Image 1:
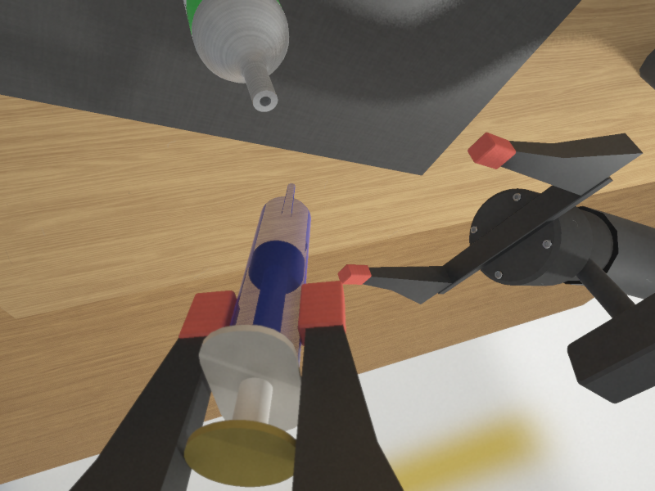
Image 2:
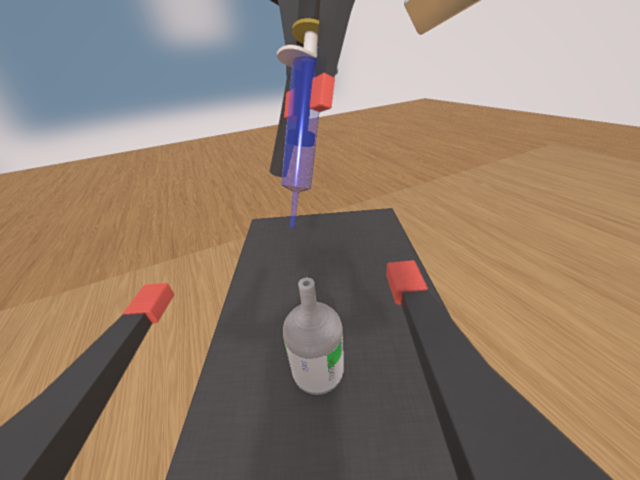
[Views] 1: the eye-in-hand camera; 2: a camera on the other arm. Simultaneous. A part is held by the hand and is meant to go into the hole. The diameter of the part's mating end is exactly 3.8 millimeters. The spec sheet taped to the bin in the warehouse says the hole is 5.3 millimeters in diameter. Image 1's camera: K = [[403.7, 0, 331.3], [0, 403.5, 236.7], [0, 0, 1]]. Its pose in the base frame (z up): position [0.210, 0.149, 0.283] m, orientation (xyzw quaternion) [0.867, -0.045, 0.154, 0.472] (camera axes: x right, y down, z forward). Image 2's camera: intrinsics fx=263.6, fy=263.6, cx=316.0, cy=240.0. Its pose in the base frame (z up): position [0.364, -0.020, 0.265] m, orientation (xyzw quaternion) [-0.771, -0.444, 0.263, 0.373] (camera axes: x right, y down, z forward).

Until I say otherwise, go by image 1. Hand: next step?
Swing the part's tail end 13 degrees right and 26 degrees away from the camera, pivoting on its tip. Move the part 0.2 cm right and 0.4 cm toward the camera. Then slide it straight in.
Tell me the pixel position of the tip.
(291, 186)
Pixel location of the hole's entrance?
(265, 101)
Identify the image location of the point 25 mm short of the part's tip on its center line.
(285, 219)
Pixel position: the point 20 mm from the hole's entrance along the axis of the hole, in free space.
(275, 130)
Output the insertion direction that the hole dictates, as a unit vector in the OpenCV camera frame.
[-0.31, -0.80, 0.51]
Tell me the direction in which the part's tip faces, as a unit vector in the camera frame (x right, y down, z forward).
[0.00, -0.57, 0.82]
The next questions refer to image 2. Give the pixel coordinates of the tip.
(292, 227)
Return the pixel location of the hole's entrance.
(306, 283)
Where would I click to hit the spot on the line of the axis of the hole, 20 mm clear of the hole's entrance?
(303, 262)
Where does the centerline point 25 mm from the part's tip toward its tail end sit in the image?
(296, 185)
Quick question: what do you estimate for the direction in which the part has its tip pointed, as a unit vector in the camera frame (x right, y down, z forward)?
[-0.11, 0.98, 0.15]
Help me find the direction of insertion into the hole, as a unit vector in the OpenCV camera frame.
[0.08, 0.81, 0.58]
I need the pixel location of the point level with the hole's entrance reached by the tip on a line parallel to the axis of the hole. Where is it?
(301, 284)
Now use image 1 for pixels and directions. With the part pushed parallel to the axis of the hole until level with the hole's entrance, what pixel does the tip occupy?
(264, 108)
